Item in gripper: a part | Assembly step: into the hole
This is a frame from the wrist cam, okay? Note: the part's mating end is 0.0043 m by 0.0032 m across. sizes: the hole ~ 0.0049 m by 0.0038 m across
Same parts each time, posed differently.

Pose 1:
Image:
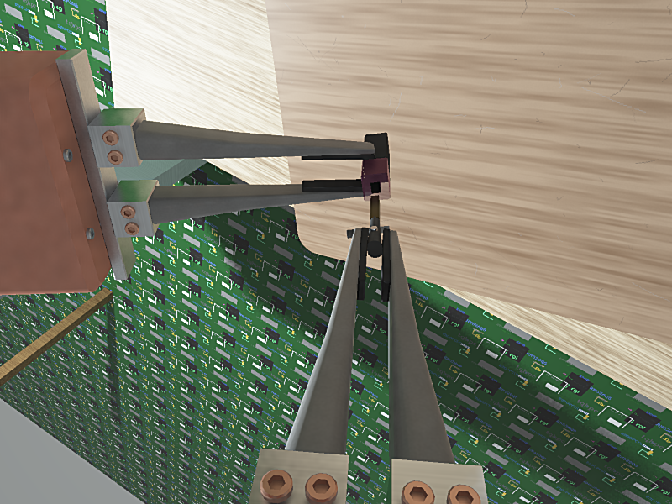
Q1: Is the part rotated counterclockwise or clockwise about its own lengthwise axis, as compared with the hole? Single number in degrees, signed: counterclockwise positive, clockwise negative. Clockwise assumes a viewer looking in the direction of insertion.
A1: 0

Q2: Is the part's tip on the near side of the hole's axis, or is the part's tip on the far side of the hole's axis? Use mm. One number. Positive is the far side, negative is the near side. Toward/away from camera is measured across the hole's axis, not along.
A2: 0

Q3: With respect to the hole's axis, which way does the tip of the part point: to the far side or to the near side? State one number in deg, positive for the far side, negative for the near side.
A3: 0

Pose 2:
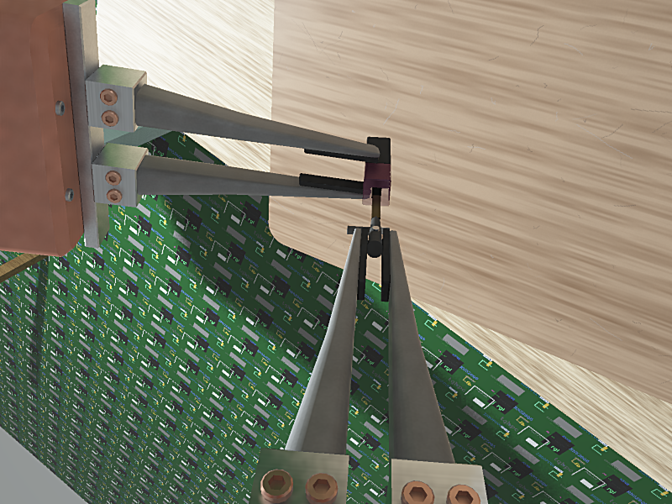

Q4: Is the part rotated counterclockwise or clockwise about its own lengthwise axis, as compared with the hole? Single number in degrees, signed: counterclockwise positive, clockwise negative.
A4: 0

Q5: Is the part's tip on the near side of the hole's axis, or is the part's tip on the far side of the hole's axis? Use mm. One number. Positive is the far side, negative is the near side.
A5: 0

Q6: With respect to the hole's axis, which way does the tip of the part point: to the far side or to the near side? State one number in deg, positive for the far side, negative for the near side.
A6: 0
